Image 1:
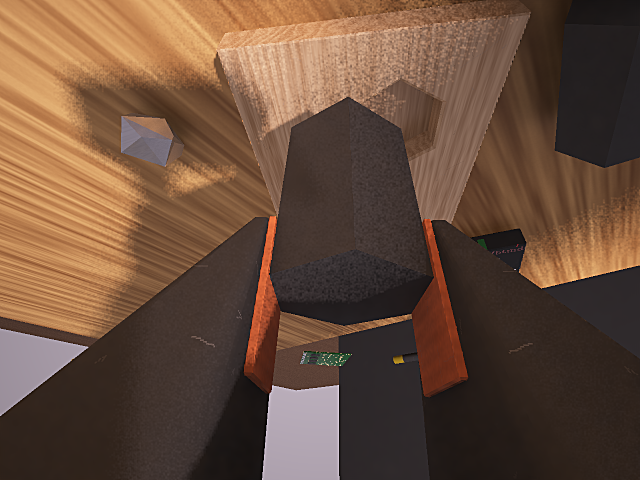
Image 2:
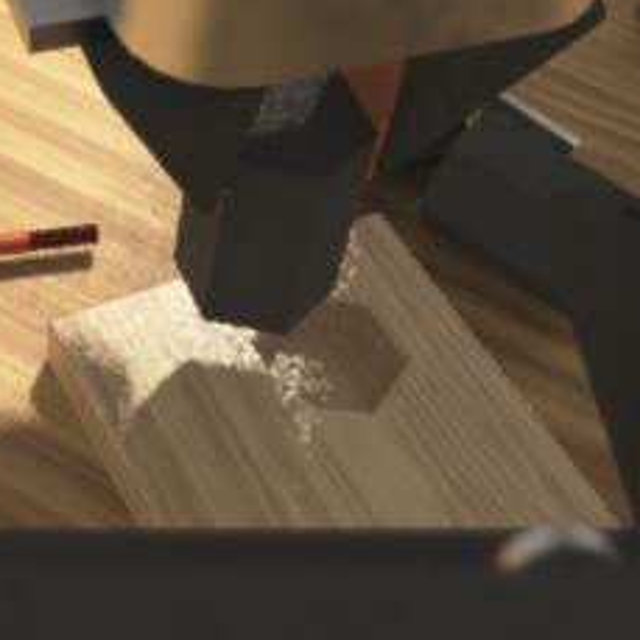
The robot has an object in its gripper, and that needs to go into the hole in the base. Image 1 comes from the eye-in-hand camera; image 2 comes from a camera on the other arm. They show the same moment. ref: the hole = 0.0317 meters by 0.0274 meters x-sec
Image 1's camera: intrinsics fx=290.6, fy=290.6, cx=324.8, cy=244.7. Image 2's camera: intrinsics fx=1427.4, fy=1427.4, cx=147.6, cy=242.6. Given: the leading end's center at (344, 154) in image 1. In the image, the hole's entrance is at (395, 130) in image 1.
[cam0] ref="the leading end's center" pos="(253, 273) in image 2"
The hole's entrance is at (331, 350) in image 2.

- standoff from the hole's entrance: 22 mm
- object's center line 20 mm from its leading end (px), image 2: (268, 202)
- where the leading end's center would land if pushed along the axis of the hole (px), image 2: (238, 343)
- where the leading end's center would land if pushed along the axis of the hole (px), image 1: (343, 109)
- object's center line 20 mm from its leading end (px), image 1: (345, 209)
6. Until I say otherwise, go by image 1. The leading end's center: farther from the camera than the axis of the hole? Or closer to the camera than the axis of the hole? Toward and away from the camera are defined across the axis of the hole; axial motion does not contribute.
closer
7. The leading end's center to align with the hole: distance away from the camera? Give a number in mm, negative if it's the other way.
11
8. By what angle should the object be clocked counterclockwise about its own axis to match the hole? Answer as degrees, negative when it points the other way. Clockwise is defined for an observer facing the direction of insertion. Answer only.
6.3
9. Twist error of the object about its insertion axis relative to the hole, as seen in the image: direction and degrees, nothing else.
clockwise 6.3°
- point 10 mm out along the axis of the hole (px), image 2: (340, 320)
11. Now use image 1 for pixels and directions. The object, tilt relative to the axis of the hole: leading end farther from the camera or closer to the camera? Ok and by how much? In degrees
0.0 degrees
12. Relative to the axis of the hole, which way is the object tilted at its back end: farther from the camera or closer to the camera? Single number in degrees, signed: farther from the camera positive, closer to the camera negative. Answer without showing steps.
0.0
